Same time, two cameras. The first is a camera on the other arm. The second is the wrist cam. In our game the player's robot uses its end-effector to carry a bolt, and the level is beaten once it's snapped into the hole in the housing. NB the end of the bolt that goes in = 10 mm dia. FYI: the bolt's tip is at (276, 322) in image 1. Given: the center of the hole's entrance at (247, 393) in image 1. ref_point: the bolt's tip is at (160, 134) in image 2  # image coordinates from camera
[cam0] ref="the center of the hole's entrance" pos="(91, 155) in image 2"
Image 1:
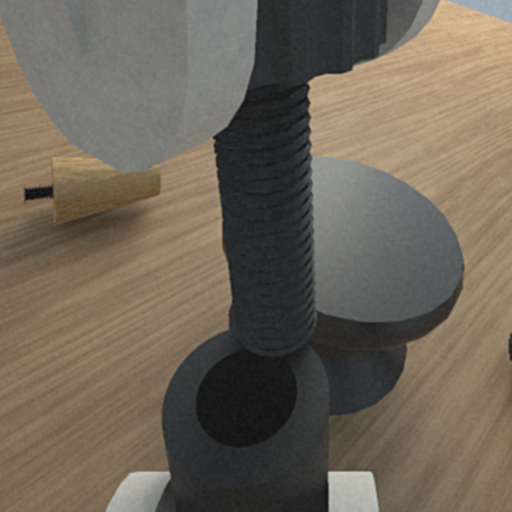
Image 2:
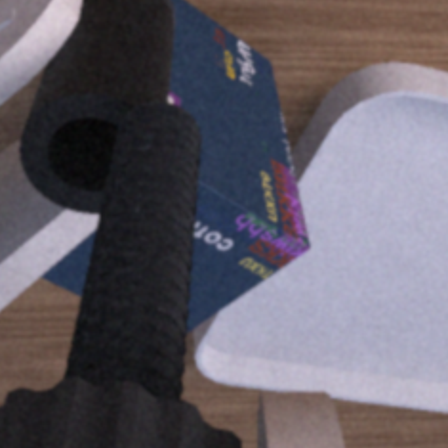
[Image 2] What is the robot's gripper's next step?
Tilt the bolt's back end 2° right, pivoting on its tip. Move the bolt 8 mm left and 5 mm to the far side. Then slide it straight in.
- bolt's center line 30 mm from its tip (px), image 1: (259, 98)
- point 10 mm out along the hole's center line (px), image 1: (241, 321)
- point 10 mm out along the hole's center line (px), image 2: (76, 225)
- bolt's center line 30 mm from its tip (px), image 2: (119, 410)
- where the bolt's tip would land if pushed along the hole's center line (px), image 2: (160, 132)
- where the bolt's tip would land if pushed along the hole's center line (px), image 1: (276, 324)
